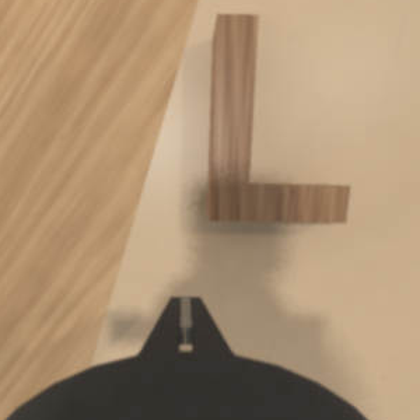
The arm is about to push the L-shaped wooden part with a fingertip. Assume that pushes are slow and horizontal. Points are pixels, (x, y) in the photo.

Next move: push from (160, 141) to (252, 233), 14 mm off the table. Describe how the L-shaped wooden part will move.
It slides, and turns counterclockwise by about 25° (seen from above).
